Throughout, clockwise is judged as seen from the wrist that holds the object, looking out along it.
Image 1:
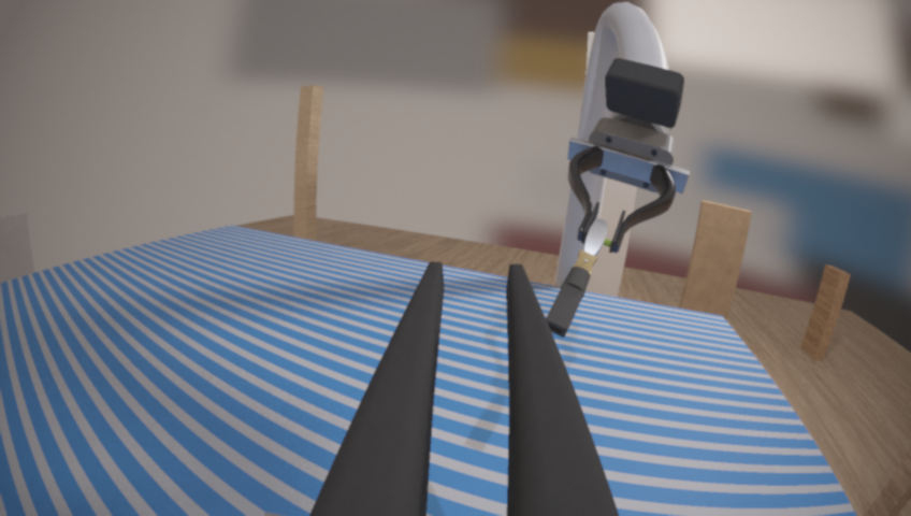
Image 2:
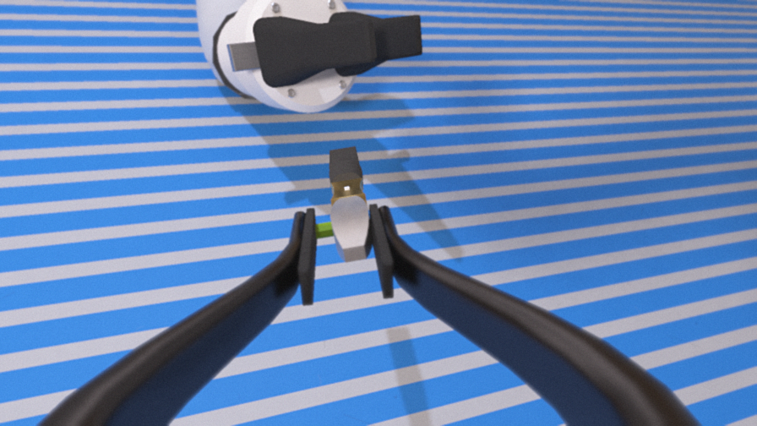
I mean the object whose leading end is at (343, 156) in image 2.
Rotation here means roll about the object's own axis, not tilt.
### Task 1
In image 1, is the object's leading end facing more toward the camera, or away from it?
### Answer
toward

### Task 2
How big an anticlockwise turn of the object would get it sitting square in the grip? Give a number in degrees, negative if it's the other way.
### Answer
-6.2
